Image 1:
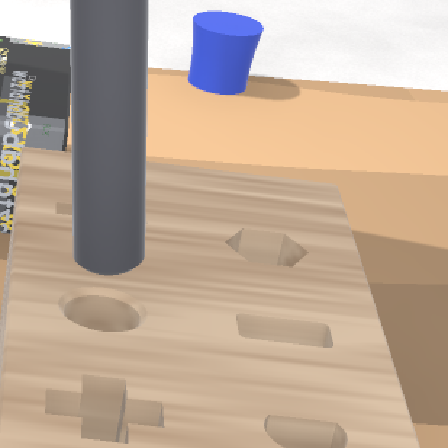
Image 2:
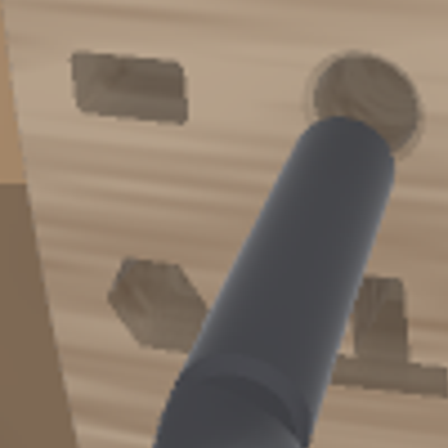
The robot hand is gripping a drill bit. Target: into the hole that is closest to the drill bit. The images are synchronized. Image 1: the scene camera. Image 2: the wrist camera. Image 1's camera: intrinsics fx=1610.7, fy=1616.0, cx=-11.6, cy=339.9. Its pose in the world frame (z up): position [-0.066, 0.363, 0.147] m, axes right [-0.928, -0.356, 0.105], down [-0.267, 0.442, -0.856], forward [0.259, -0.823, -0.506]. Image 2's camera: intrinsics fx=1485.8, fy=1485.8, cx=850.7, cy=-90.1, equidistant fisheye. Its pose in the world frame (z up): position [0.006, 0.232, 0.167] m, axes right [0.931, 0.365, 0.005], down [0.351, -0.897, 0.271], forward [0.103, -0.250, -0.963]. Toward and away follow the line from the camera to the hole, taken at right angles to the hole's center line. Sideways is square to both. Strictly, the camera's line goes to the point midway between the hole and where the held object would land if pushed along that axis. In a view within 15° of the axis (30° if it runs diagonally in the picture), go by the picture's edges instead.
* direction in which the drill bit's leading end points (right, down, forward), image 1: [0.04, 0.84, 0.54]
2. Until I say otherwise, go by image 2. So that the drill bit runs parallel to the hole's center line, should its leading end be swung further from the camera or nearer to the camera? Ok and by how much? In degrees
nearer, 7°
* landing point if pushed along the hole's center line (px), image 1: [102, 299]
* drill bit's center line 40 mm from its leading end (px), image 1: [109, 1]
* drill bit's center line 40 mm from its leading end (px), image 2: [260, 368]
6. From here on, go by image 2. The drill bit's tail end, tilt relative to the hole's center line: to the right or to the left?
right
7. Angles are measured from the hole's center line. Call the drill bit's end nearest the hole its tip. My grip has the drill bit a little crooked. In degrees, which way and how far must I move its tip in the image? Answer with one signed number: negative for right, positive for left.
-5°
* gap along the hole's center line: 7 mm
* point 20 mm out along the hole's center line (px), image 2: [299, 197]
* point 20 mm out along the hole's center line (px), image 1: [122, 186]
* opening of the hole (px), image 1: [102, 308]
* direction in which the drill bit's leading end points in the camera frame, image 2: [-0.15, -0.23, 0.96]
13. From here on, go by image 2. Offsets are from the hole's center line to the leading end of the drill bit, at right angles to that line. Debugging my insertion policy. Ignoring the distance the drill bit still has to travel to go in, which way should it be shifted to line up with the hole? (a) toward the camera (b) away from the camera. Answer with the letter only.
a
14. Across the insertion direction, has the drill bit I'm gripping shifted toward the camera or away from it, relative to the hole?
It has shifted away from the camera.
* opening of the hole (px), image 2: [362, 110]
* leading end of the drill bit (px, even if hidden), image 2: [345, 162]
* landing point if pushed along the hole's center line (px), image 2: [364, 135]
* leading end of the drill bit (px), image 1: [109, 260]
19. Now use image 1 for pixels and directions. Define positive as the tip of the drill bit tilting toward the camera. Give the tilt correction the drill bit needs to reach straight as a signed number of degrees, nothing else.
3
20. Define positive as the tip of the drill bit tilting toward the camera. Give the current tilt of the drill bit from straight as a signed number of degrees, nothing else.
-3
